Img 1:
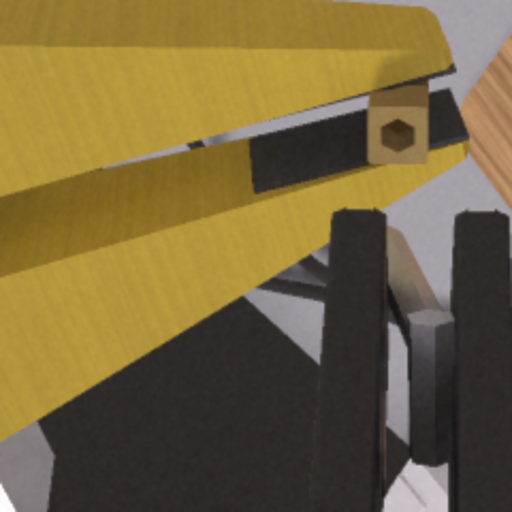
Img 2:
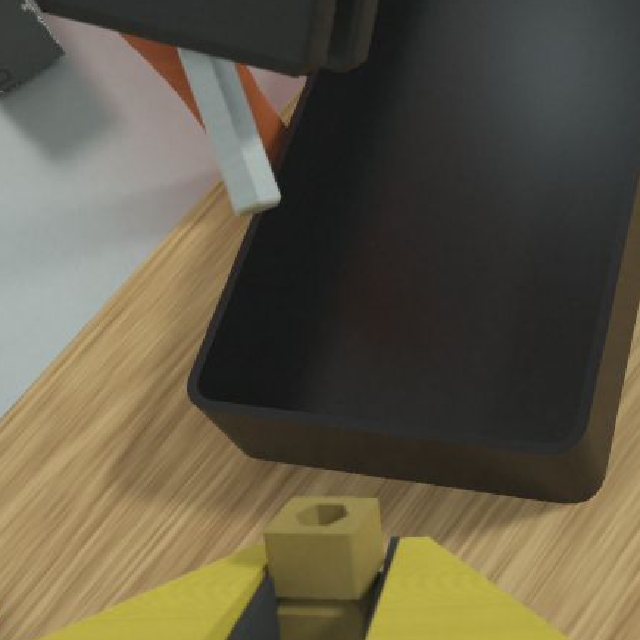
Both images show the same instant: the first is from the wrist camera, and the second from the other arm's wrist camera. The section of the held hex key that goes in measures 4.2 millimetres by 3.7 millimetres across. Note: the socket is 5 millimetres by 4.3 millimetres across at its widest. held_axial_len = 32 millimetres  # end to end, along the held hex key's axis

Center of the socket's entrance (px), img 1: [397, 135]
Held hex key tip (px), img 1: [384, 241]
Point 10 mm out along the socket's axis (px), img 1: [395, 175]
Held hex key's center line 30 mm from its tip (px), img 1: [430, 340]
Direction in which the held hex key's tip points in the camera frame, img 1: [-0.18, -0.26, 0.95]
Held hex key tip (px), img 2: [258, 209]
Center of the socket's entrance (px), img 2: [321, 514]
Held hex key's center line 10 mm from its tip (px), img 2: [217, 91]
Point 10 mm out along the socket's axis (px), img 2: [308, 406]
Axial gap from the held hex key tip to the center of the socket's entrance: 27.1 mm
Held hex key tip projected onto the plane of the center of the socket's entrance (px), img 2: [298, 518]
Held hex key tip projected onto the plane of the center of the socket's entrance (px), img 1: [391, 122]
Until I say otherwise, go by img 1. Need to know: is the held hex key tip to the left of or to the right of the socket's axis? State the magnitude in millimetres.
Left, 0.9 mm
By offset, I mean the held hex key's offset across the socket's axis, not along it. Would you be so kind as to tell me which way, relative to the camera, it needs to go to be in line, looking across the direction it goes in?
Away from the camera
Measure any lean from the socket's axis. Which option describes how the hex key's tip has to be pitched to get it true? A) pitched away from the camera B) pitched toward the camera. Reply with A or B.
B
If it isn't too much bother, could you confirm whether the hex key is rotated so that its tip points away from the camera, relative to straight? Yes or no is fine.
Yes
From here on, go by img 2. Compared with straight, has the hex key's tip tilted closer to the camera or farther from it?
Closer to the camera.
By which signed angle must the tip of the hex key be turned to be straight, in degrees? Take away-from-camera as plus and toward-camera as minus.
+16°
